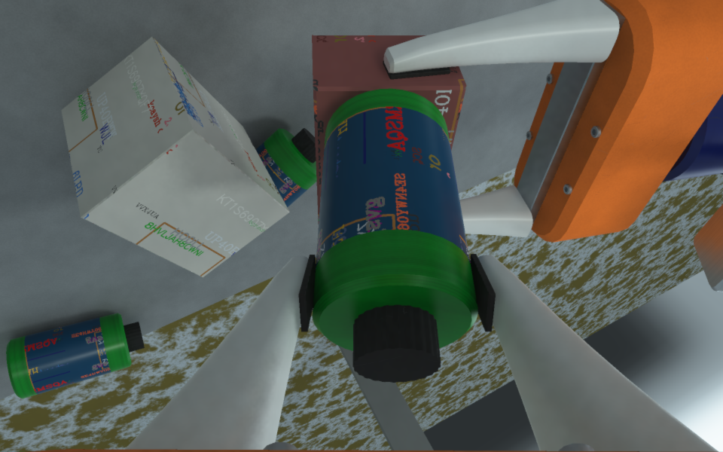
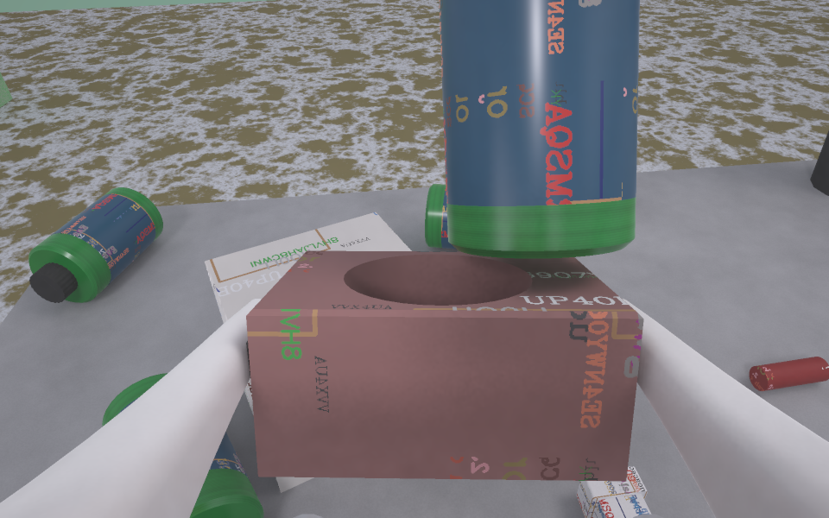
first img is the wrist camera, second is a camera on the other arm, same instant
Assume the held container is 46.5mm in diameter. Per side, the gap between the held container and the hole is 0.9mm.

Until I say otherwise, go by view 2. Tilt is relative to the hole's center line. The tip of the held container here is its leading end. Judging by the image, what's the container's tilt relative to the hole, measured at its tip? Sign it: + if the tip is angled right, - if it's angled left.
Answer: 3°
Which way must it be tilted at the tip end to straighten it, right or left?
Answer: left
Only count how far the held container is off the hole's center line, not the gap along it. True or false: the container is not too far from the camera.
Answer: False
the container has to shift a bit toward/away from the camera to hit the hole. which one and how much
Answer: toward, 5 mm
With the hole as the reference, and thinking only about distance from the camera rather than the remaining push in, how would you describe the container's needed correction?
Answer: Closer to the camera
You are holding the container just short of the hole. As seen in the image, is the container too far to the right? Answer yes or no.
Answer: Yes
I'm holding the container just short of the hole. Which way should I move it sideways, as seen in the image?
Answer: Left.
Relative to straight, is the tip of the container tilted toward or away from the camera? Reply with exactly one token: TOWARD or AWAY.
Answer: TOWARD
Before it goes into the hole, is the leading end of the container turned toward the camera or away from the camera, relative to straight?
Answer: toward
